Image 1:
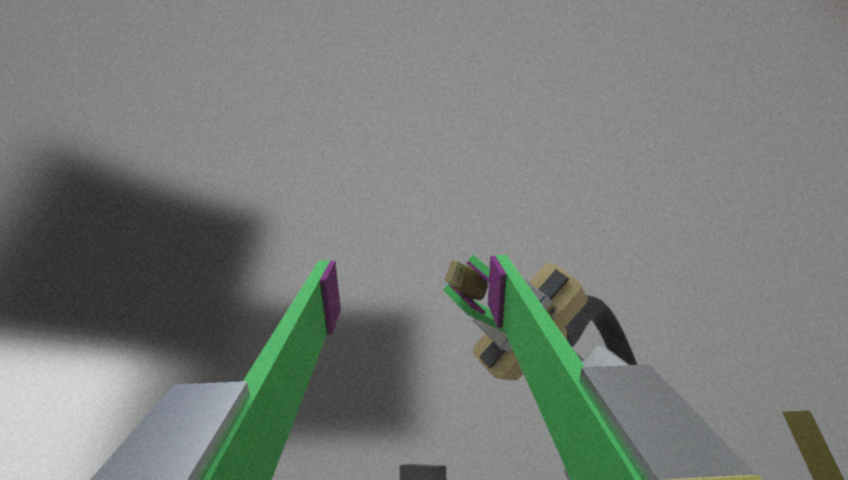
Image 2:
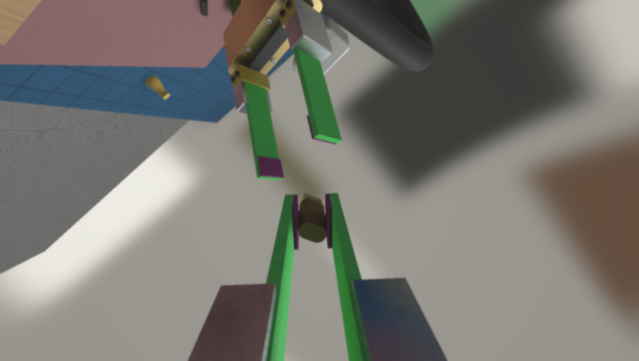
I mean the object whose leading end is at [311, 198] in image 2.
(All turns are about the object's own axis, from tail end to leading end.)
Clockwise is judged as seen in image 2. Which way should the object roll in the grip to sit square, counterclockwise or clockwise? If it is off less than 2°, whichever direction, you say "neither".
counterclockwise
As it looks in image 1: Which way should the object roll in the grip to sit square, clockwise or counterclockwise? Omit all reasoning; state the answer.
clockwise
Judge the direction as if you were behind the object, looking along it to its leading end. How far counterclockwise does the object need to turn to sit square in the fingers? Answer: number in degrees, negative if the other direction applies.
25
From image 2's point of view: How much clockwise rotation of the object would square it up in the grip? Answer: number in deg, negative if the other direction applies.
-25
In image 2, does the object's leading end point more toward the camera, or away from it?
away
